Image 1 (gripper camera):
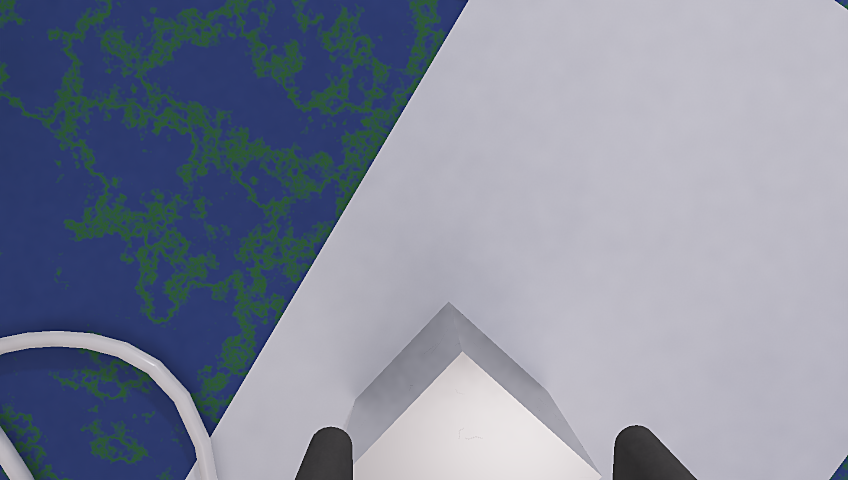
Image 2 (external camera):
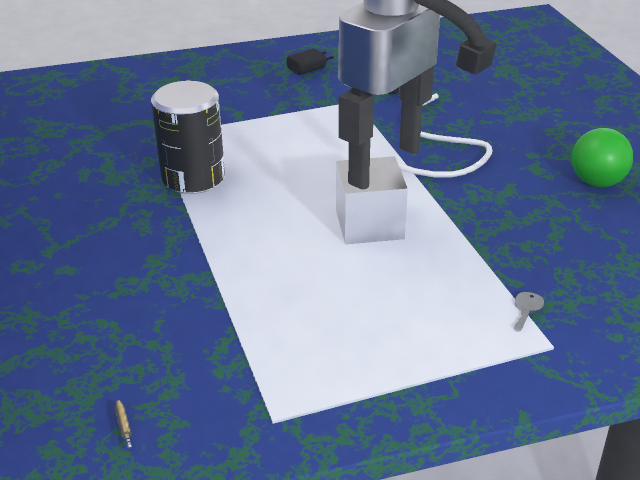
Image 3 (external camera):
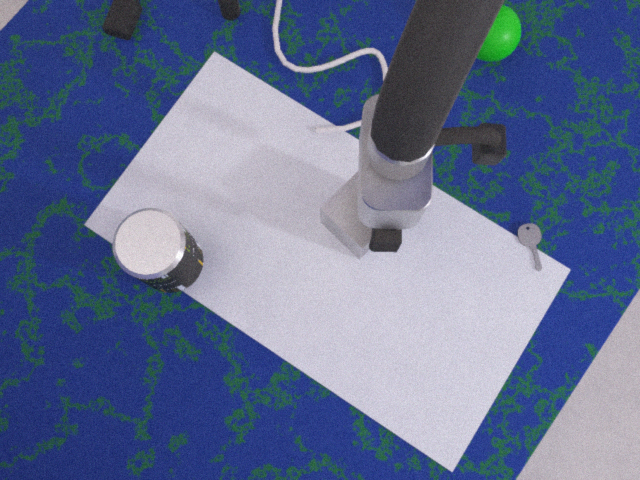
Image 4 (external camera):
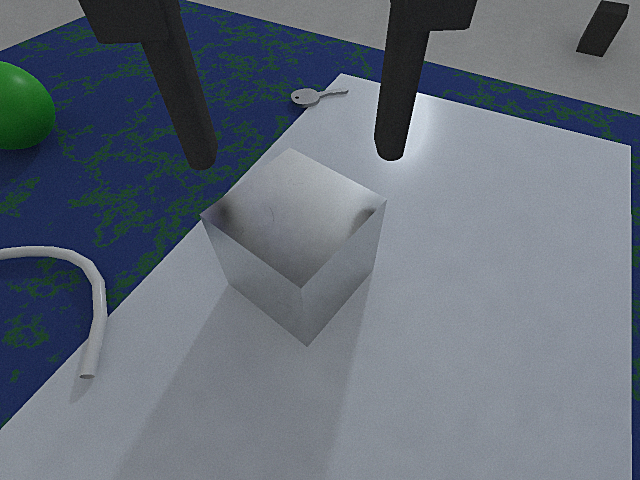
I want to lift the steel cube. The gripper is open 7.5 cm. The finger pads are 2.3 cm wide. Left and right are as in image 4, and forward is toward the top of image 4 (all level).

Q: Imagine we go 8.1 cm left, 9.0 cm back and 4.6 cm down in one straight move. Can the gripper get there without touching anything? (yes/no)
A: no
